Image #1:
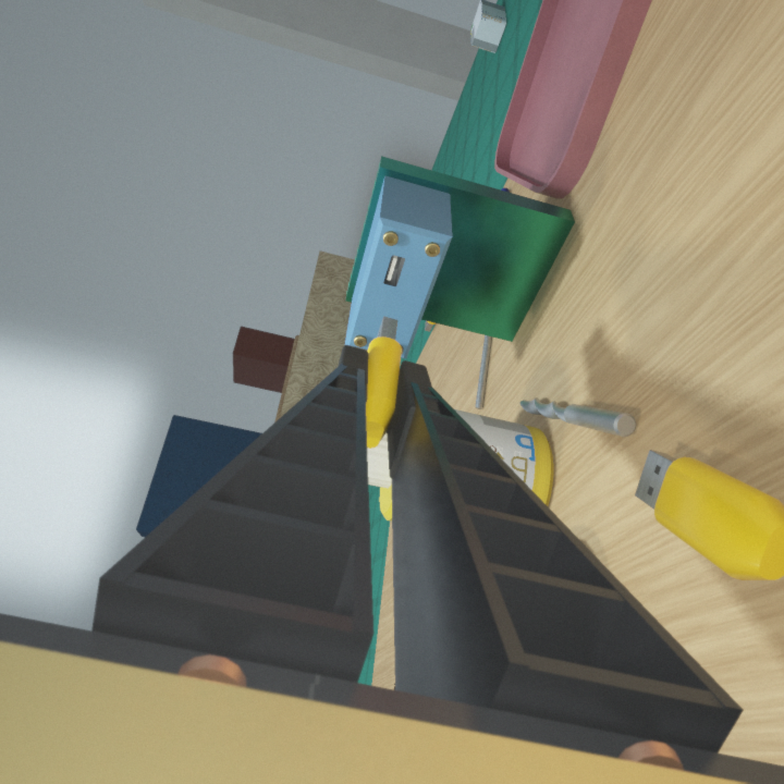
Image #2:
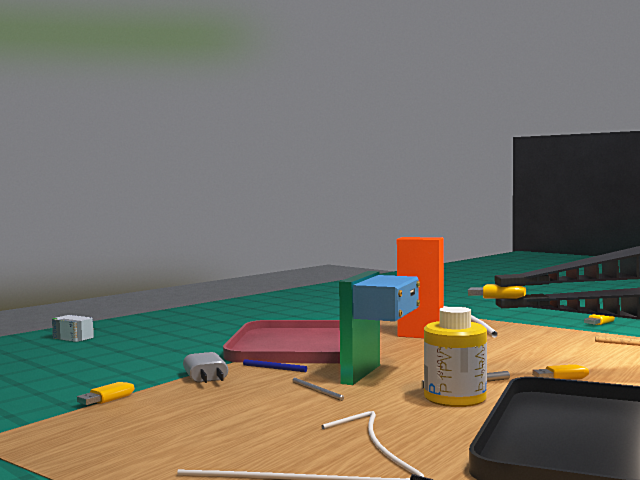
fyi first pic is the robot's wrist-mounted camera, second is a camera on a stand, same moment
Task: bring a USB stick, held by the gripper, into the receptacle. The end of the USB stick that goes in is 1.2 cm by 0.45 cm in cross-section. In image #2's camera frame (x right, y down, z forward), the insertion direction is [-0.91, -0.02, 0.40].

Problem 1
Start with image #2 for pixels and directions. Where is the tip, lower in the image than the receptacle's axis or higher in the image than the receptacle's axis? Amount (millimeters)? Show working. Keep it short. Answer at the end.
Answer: Tip at (469, 291), receptacle at (412, 292)
Gap along the axis ≈ 44.3 mm
Pushed straight in, it lands at (414, 288)
Its miss has a component of 3.9 px up in the image
Scale that way ≈ 1.25 px/mm
Offset = 3.9 / 1.25 = 3.1 mm
Answer: Higher, 3.1 mm
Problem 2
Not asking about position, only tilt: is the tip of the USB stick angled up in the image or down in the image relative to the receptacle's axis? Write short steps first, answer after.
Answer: Tip at (469, 291)
30 mm back along its center line: (508, 291)
If it were straight, that would be at (508, 293)
The difference has a component of 1.6 px up in the image
At about 1.31 px/mm, that's 1.6 / 1.31 = 1.2 mm
Its back end leans asin(1.2 / 30) = 2° that way, so its tip points down in the image
Answer: Down
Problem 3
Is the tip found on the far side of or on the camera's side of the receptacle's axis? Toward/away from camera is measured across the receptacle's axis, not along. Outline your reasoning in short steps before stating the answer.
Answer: Image #2: tip at (469, 291), receptacle at (412, 292)
Image #1: tip at (385, 333), receptacle at (394, 271)
Let g be the gap along the axis, d the offset away from image #2's camera, and s the offset downward in image #2
s ≈ -3.1 mm
In image #2 it looks 43.9 mm out along the axis: 0.96 g + 0.29 d = 43.9
In image #1 it looks 18.4 mm out along the axis: 0.53 g - 0.79 d + 0.3 s = 18.4
Solving: g = 44.2 mm, d = 5.2 mm
Answer: Far side
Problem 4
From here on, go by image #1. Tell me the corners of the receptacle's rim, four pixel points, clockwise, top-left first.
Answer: (391, 254), (405, 258), (396, 287), (383, 283)
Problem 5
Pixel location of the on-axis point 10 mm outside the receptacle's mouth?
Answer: (393, 286)
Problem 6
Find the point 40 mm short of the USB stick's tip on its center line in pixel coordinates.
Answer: (371, 428)
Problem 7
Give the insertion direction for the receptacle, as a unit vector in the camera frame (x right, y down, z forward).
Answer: [0.04, -0.69, 0.73]
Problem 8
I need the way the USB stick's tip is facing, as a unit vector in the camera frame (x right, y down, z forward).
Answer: [0.09, -0.68, 0.73]
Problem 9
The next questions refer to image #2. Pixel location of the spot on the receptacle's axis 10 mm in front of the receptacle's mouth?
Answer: (424, 293)
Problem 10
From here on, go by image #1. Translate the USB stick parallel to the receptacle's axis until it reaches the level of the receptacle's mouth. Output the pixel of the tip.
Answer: (392, 256)
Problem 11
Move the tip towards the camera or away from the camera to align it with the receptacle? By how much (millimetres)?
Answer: Away, 5.9 mm
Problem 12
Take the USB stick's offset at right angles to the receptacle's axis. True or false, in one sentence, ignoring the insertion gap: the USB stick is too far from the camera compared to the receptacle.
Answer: False, it is not too far from the camera.
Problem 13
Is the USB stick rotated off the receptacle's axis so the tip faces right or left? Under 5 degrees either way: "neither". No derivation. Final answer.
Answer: neither
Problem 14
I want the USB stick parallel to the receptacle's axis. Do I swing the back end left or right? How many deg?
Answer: Right, 2 degrees
